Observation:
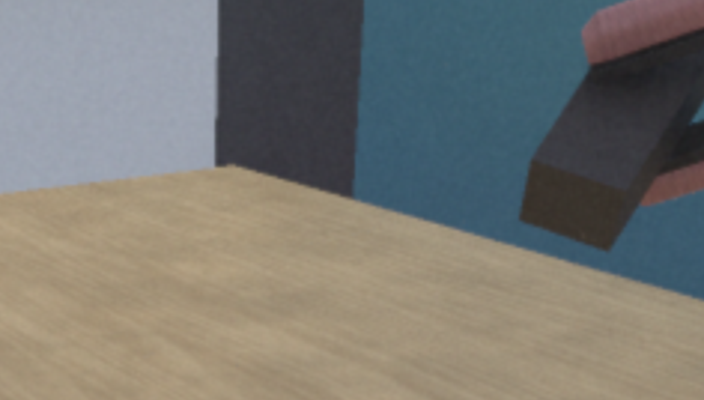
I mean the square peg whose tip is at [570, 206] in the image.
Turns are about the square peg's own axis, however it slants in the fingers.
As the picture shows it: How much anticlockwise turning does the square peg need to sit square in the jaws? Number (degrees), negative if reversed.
22
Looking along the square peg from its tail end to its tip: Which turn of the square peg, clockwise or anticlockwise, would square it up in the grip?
Clockwise
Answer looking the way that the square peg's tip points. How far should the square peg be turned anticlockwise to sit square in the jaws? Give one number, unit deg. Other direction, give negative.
-22
